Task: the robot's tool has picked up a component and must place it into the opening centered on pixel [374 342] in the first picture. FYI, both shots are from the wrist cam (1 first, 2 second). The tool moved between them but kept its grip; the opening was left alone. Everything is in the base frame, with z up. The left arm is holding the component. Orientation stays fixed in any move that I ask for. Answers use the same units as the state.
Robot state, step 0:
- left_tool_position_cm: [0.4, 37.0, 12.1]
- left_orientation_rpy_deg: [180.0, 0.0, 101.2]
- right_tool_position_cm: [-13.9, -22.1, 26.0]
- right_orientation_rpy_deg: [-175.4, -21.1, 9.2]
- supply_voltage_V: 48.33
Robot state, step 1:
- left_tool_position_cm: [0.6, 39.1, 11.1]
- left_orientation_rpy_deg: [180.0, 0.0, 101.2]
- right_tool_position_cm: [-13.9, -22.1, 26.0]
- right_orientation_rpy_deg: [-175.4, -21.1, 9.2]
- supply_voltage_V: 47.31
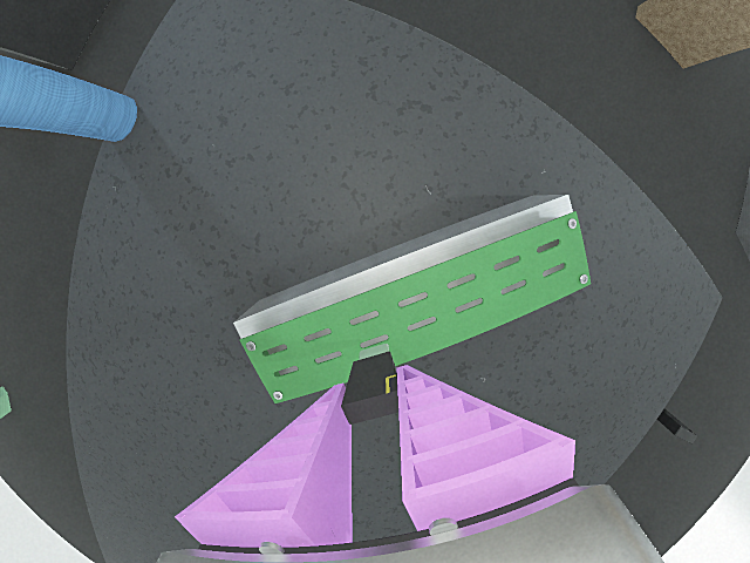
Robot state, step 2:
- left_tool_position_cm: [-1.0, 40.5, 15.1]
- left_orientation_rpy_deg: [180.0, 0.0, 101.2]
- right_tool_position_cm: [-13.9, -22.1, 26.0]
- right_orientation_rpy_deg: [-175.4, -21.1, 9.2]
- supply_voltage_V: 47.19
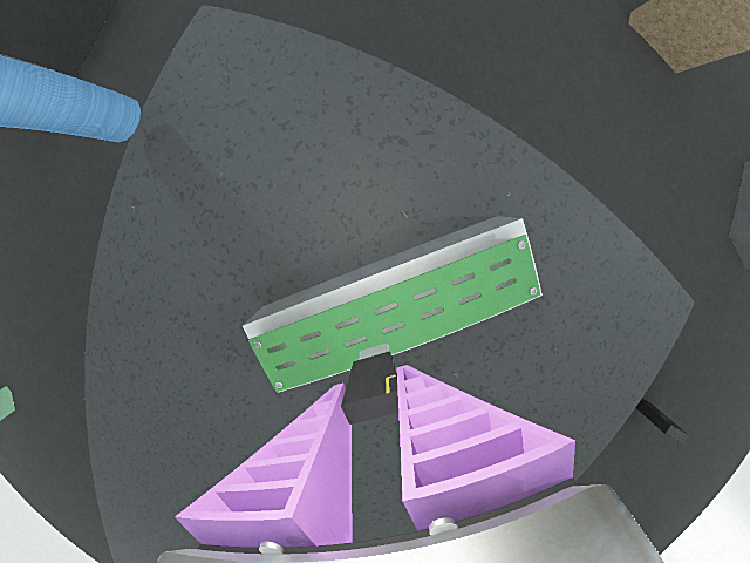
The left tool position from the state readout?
[-1.0, 40.5, 15.1]

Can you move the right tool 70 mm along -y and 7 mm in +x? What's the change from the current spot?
[0.7, -7.0, 0.0]

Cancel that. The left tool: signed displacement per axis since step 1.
[-1.6, 1.4, 4.0]
